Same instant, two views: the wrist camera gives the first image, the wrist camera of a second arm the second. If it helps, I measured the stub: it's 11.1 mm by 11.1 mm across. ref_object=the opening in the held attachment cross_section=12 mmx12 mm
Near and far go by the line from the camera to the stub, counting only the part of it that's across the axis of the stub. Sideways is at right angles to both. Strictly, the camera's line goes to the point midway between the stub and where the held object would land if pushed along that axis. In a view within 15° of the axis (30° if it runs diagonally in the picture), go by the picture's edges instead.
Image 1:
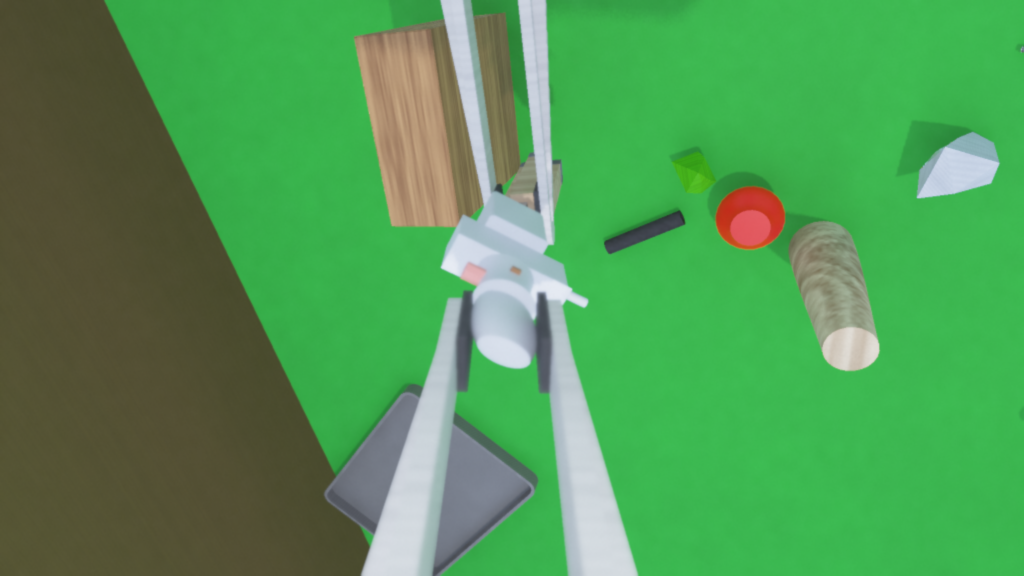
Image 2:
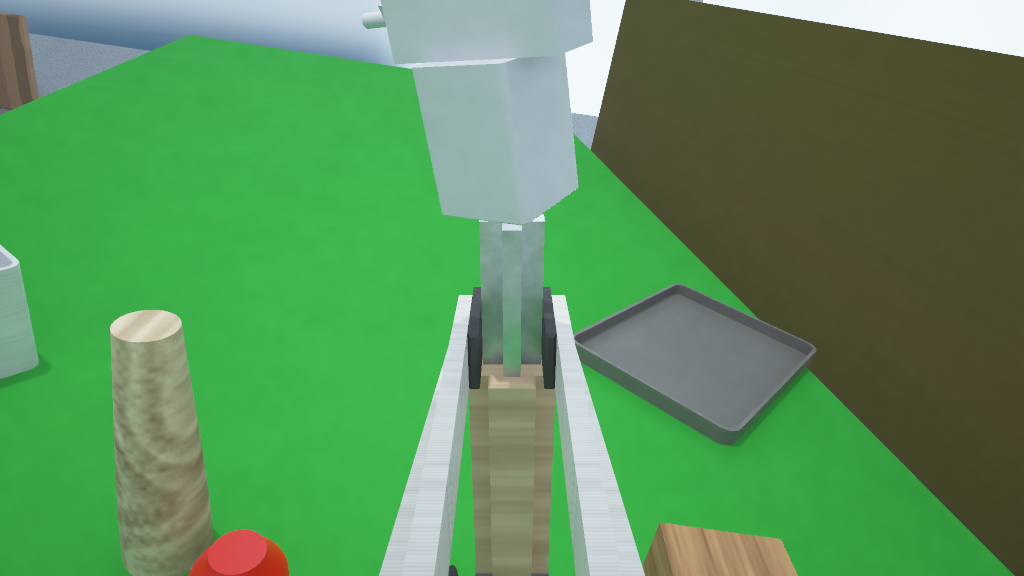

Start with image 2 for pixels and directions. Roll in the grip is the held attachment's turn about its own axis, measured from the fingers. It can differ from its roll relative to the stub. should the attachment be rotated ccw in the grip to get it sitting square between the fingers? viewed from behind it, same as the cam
yes
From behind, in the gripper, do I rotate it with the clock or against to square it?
against
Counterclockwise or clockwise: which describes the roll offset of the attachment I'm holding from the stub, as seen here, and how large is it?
Clockwise, 34.3°.
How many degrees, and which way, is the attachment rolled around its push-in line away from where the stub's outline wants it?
34.3° clockwise.
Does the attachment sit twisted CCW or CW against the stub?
It sits twisted 34.3° CW.
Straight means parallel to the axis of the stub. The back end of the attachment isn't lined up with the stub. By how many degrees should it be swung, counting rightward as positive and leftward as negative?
+8.2°
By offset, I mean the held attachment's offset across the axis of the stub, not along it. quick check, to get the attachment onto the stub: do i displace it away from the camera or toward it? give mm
away from the camera, 9 mm
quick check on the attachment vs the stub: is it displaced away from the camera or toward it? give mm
toward the camera, 9 mm
